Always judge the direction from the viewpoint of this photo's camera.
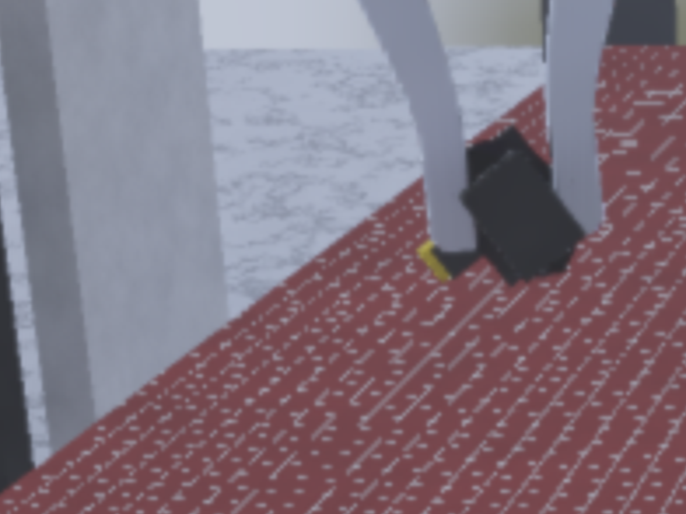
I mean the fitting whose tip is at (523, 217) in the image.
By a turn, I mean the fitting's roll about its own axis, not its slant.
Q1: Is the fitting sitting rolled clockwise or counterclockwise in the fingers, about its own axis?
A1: counterclockwise
